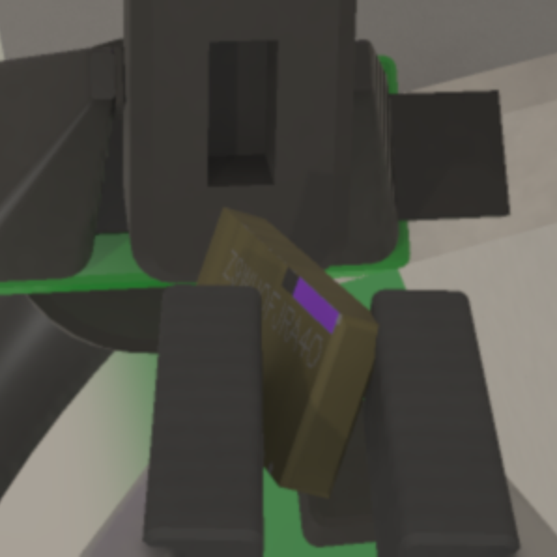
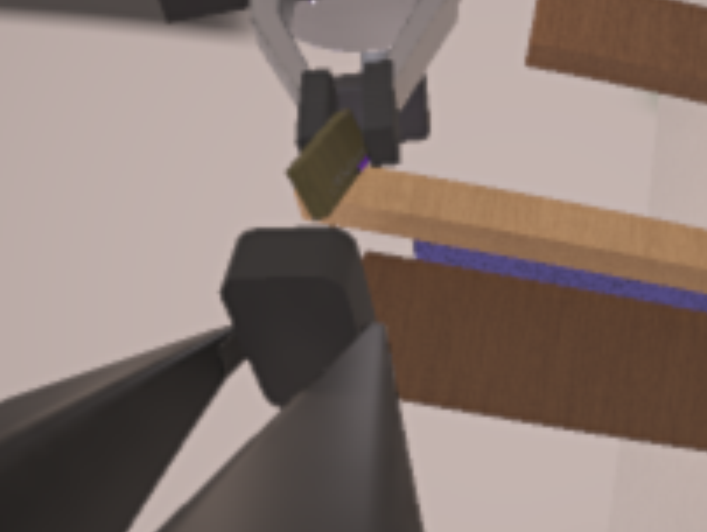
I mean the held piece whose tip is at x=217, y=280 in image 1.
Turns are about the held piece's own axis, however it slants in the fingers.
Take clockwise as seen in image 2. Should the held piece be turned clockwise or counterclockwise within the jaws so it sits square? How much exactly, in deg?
19 degrees clockwise
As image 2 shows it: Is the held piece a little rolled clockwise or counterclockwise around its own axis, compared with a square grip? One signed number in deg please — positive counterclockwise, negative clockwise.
19
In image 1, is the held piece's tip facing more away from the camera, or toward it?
Away
